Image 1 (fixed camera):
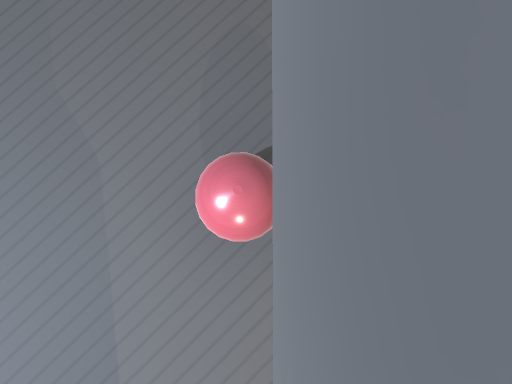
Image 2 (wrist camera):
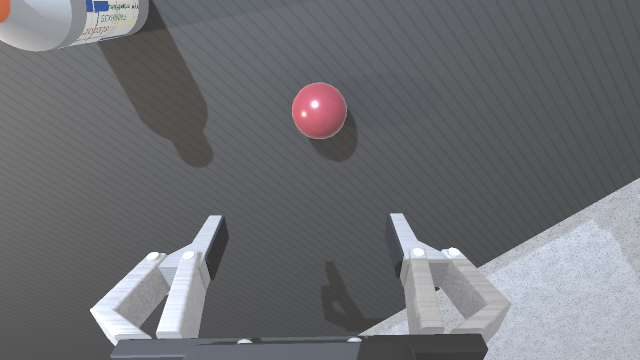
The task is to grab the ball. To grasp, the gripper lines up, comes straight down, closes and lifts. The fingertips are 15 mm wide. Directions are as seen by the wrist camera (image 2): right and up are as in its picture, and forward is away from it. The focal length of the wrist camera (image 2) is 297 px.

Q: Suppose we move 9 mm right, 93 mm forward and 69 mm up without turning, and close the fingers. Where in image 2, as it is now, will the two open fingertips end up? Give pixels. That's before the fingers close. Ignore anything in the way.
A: (272, 127) and (372, 126)

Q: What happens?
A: It's held firmly, and lifts cleanly.

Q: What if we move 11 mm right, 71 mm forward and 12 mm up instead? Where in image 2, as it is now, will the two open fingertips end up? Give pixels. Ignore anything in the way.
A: (269, 196) and (379, 195)

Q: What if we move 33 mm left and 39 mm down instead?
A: (164, 300) and (323, 297)

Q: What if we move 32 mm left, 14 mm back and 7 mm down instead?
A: (151, 245) and (325, 242)

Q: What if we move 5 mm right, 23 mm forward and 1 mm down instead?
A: (247, 222) and (385, 220)

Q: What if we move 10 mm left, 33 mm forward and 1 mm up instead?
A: (226, 217) and (358, 216)

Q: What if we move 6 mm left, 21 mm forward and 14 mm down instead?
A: (228, 245) and (368, 243)

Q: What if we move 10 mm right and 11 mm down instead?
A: (245, 247) and (404, 245)
